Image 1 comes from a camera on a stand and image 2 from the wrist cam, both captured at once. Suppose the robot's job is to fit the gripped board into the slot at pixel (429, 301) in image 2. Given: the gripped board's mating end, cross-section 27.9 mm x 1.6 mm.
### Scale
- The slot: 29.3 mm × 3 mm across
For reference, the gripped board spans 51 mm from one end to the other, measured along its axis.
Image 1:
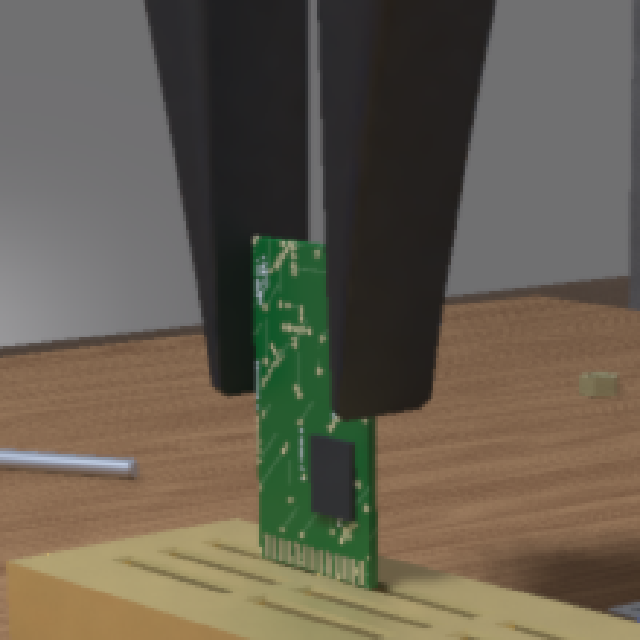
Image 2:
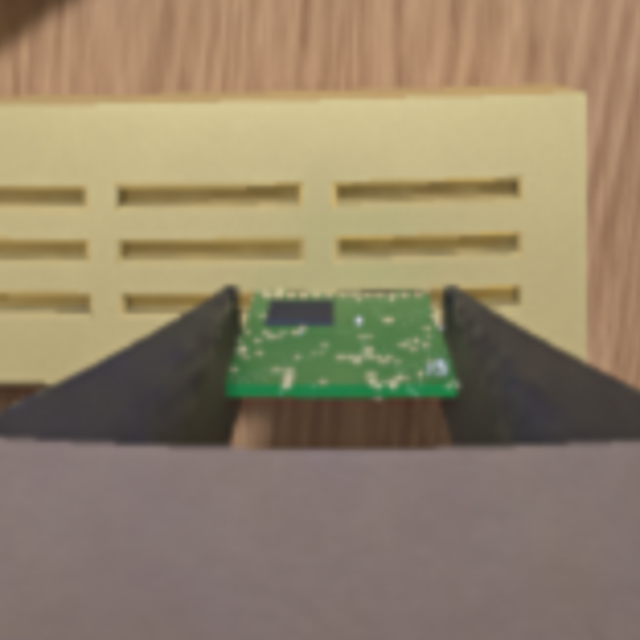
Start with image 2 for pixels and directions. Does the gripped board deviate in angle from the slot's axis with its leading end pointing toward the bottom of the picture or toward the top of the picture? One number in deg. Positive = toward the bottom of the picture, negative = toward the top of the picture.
0.0

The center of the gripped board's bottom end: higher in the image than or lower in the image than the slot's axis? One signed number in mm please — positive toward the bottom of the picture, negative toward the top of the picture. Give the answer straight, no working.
-0.8

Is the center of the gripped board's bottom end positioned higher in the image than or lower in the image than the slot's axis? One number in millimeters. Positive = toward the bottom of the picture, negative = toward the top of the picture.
-0.8

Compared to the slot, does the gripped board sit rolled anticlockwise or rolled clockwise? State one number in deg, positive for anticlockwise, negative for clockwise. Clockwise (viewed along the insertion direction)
-1.3
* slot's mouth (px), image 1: (267, 556)
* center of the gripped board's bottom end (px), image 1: (317, 572)
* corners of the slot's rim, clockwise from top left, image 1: (204, 542), (219, 539), (332, 570), (317, 573)
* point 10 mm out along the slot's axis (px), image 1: (265, 494)
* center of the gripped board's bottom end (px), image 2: (341, 296)
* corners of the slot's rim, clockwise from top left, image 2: (338, 294), (519, 288), (519, 306), (339, 312)
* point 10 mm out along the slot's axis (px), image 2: (434, 316)
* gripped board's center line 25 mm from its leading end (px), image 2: (341, 336)
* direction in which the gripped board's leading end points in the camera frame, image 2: [0.00, 0.00, 1.00]
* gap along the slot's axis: 0.1 mm
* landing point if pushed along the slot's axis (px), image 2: (341, 296)
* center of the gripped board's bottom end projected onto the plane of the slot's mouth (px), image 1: (317, 573)

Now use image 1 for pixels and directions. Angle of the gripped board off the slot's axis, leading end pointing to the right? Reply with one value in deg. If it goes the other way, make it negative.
0.0
